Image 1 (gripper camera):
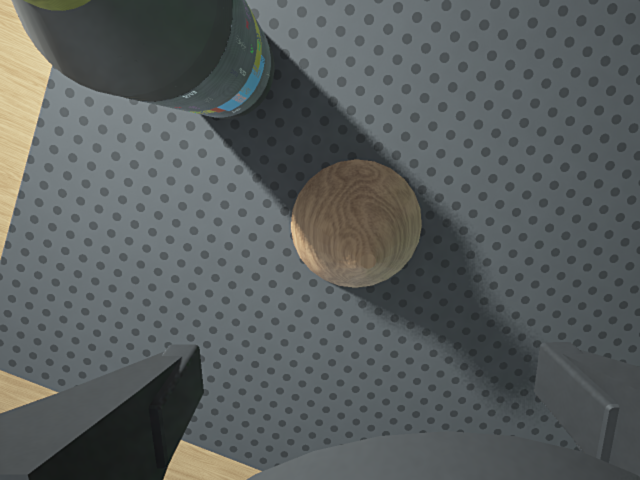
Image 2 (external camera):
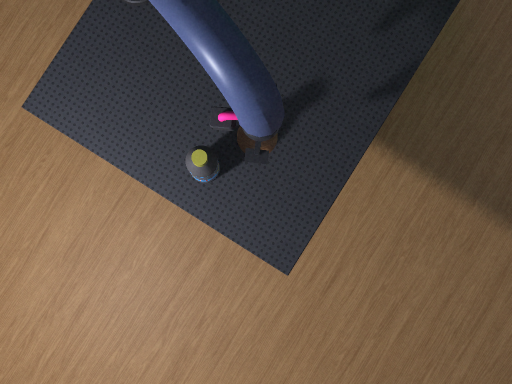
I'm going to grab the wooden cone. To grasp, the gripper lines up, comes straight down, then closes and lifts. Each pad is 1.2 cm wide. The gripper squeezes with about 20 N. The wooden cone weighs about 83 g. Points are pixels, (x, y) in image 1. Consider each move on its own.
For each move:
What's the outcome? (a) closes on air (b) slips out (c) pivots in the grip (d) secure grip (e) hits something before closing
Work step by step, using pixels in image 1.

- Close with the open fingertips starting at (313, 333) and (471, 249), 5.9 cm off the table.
Way in: clear.
Between the pads: nothing. They close 0.7 cm to the side of it.
Answer: a

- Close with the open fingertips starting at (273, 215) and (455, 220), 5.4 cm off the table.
Way in: clear.
The fingers overlap it by 0.8 cm from their tips.
They meet a corner or a slope.
That's too steep for friction to hold.
Answer: b
